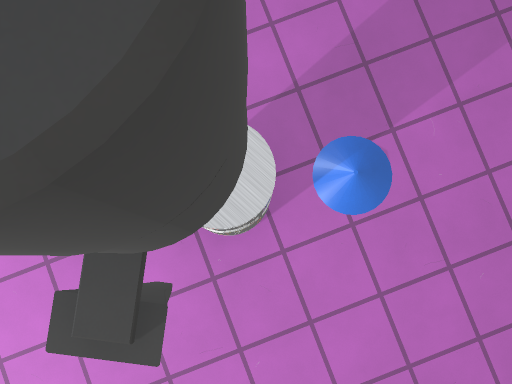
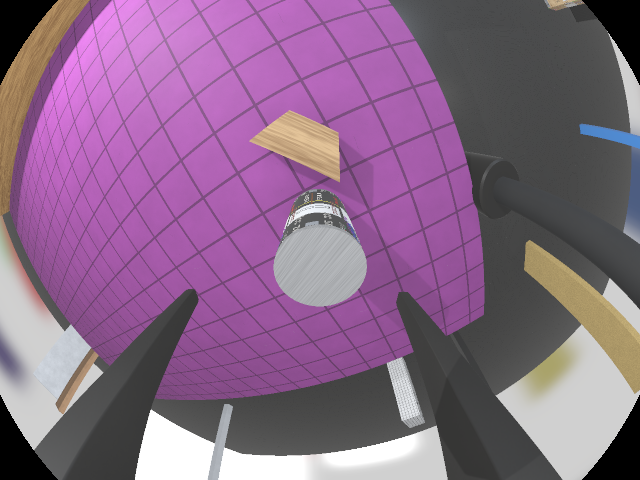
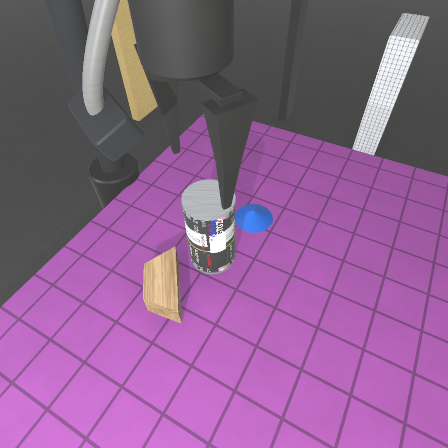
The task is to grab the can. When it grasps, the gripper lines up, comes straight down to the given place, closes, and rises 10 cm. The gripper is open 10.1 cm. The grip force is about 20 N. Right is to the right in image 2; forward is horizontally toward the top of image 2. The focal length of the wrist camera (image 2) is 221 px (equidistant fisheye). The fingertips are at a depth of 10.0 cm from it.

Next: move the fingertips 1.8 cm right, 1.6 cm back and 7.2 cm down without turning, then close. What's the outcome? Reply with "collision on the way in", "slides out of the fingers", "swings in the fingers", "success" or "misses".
success

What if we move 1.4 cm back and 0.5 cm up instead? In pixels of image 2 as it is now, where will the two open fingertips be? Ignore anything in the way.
(201, 320) and (394, 324)

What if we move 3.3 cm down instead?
(218, 262) and (380, 263)

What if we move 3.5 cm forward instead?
(178, 232) and (410, 232)

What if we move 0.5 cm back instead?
(199, 302) and (395, 305)
